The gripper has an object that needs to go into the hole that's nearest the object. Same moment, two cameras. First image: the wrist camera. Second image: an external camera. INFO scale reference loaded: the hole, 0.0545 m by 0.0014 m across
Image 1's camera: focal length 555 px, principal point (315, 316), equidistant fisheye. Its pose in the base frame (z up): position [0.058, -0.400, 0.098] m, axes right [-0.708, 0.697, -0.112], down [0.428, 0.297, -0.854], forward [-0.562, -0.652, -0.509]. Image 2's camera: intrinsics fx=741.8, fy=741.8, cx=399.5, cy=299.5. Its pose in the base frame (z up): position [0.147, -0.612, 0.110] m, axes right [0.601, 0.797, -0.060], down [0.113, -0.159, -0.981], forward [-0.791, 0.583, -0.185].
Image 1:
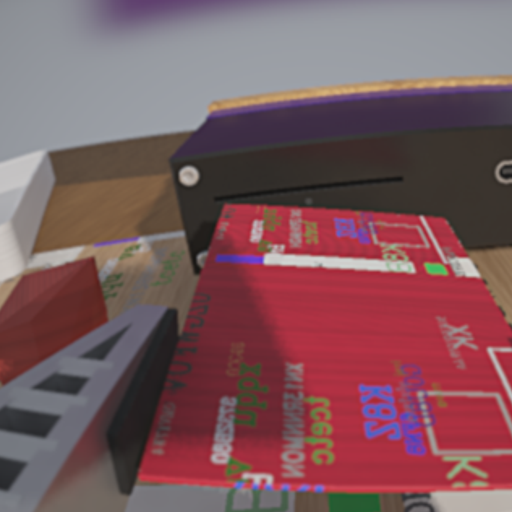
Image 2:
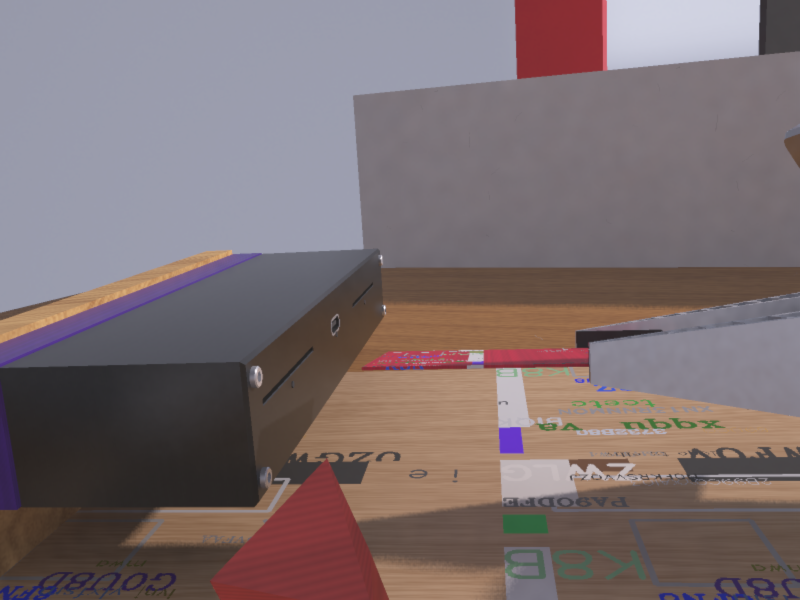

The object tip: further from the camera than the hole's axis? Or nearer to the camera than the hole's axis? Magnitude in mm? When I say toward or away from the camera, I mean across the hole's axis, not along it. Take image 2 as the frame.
further, 7 mm
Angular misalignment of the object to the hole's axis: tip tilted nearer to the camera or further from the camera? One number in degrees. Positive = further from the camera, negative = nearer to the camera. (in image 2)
-1.2
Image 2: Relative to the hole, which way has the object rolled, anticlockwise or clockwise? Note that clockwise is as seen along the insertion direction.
clockwise
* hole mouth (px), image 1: (307, 188)
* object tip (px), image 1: (336, 211)
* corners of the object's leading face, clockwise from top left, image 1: (230, 204), (438, 217), (438, 220), (230, 207)
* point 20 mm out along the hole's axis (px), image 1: (306, 212)
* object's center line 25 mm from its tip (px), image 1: (343, 254)
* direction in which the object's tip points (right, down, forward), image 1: [-0.03, -0.52, 0.85]
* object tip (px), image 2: (376, 359)
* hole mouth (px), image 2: (291, 372)
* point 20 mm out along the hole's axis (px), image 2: (358, 370)
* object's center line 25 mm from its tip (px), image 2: (460, 358)
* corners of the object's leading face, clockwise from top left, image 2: (362, 366), (387, 351), (387, 354), (362, 369)
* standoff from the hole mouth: 24 mm
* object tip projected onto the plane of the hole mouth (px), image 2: (297, 361)
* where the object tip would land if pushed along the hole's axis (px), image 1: (332, 182)
